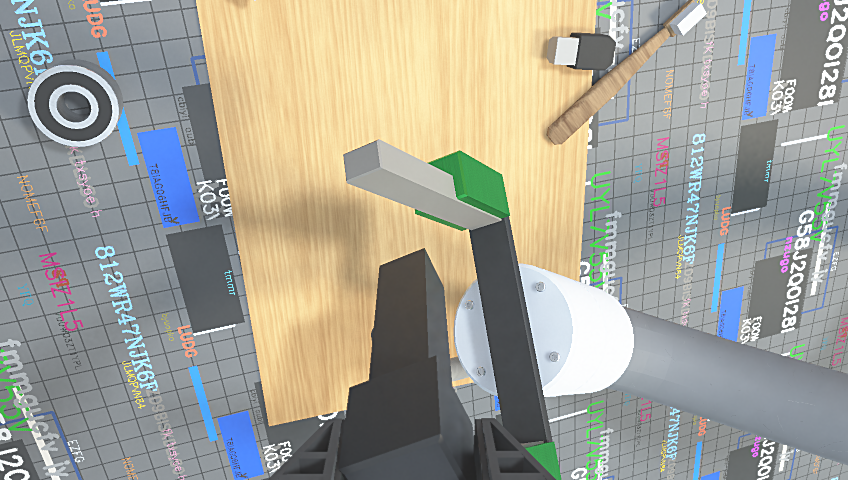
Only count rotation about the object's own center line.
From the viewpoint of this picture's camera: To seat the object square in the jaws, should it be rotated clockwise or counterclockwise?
Clockwise

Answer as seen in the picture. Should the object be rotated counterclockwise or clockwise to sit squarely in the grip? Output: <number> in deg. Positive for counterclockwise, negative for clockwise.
-24

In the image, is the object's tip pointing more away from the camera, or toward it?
Away
